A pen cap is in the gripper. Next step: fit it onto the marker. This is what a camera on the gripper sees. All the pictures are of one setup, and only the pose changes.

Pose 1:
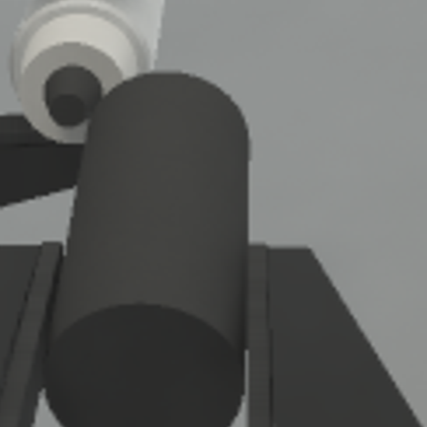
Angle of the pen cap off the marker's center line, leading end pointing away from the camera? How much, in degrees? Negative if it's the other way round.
-11.2
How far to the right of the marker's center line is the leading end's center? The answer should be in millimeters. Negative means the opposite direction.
10.9
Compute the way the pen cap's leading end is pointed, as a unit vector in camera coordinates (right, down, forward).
[0.02, -0.42, 0.91]

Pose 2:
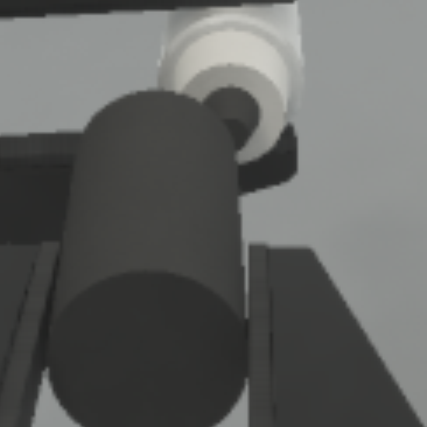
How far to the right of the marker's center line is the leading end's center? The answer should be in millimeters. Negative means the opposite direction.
-7.5
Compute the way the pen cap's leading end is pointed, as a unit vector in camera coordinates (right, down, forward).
[-0.02, -0.29, 0.96]
